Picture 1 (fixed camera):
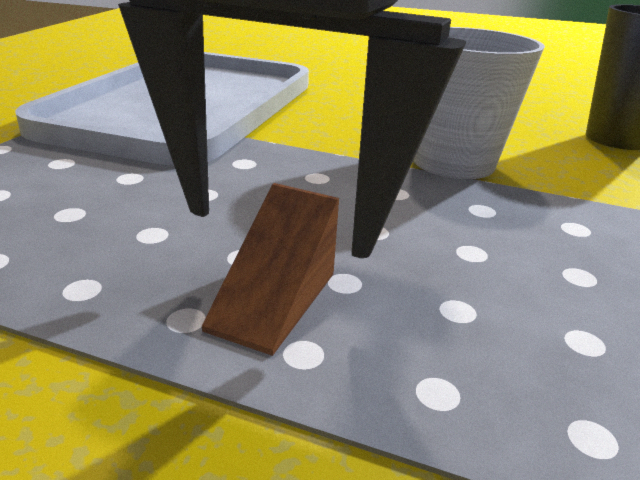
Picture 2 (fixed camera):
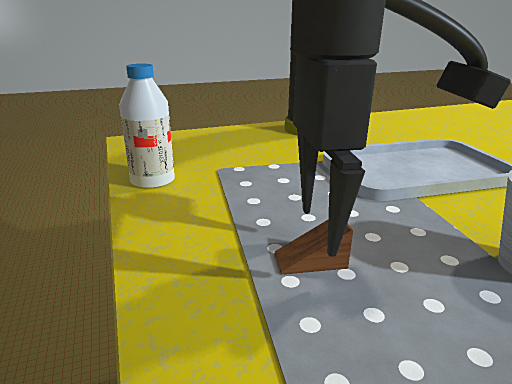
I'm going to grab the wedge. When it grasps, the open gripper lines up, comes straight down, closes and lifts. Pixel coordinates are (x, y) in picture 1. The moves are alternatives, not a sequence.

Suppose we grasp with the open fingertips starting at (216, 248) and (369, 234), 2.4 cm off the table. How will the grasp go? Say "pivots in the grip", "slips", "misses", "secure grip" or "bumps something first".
slips

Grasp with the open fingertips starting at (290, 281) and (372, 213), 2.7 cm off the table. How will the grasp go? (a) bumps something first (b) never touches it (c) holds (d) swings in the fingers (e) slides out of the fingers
b

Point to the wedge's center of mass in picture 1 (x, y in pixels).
(282, 264)

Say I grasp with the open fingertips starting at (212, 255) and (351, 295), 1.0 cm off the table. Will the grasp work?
Yes

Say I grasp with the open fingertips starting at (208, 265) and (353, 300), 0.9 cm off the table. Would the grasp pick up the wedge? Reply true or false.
true

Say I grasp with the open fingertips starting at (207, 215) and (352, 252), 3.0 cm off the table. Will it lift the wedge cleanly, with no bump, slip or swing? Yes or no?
No
